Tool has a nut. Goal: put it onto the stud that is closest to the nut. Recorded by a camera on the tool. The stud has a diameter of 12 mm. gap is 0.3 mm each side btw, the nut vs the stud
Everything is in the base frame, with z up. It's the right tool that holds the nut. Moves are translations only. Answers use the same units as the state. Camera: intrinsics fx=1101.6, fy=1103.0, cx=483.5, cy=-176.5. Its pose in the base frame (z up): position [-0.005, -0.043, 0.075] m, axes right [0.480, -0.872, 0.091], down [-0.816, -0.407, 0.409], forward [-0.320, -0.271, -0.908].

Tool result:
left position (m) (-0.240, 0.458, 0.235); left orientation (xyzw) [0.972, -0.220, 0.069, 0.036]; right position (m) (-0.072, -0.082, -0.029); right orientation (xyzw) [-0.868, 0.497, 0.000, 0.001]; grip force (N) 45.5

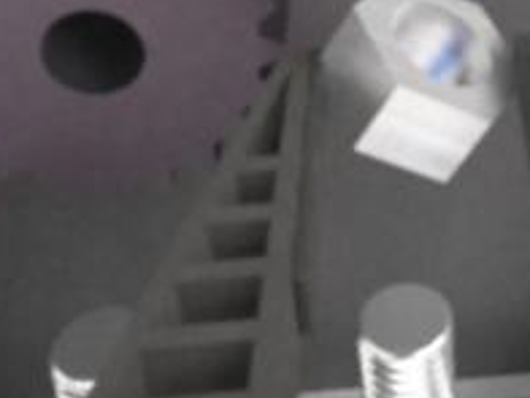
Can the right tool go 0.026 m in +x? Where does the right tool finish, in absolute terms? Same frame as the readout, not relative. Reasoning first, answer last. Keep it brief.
Now at (-0.072, -0.082, -0.029)
Move by (0.026, 0.000, 0.000)
x: -0.072 + 0.026 = -0.046
y: -0.082 + 0.000 = -0.082
z: -0.029 + 0.000 = -0.029
Answer: (-0.046, -0.082, -0.029)
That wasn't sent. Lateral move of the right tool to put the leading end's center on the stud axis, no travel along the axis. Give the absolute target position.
(-0.072, -0.081, -0.026)
